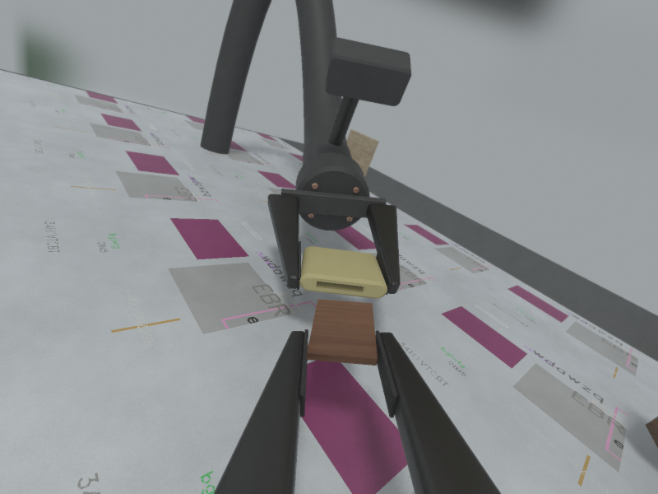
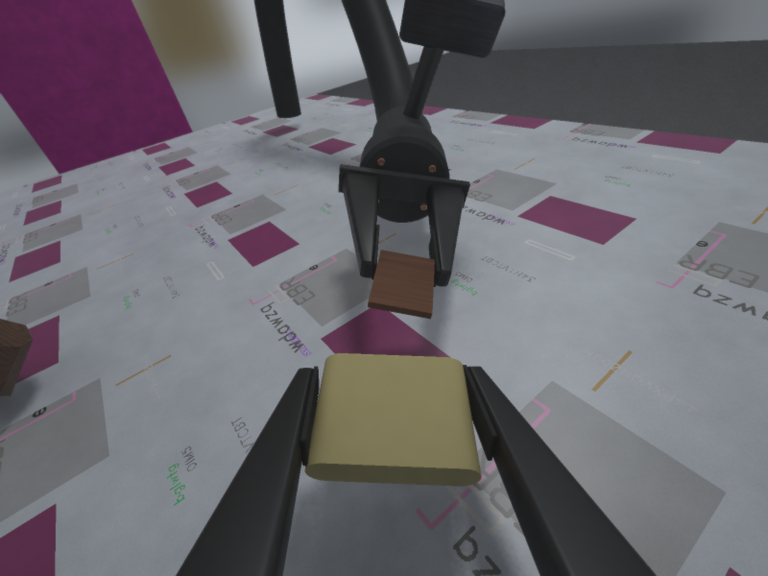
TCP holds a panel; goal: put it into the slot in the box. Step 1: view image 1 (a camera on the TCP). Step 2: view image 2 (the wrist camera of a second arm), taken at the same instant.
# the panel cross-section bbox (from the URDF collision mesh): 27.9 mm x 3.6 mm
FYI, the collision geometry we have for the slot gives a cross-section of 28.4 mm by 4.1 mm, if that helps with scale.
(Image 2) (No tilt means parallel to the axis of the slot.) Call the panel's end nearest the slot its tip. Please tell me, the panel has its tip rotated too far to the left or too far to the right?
Too far to the left.
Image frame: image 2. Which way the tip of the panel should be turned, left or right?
It should be turned to the right.
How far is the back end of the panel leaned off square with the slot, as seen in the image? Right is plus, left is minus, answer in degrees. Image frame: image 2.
6°
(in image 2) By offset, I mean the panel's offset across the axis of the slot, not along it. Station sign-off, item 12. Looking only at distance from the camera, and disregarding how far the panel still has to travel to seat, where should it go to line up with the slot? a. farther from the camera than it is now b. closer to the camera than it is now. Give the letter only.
a
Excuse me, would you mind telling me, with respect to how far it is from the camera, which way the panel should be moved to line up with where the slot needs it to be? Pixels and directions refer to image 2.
Farther from the camera
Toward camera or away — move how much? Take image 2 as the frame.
4.1 mm away from the camera.
